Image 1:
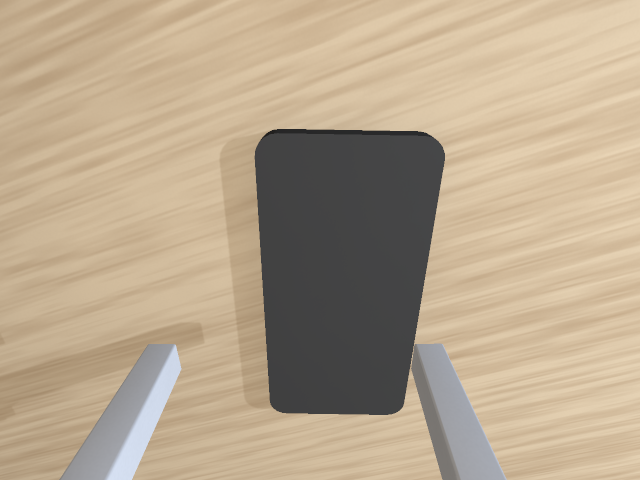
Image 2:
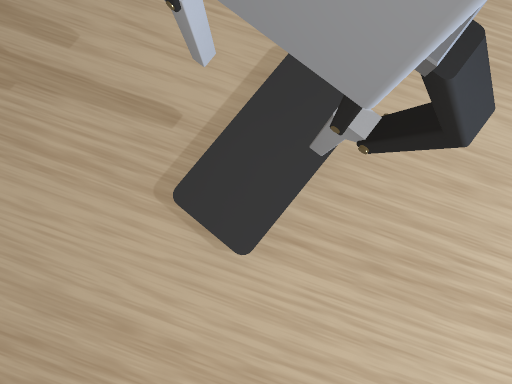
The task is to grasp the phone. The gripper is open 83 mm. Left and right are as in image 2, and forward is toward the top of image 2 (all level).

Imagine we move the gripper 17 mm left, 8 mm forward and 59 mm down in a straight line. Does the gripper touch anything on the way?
Yes.
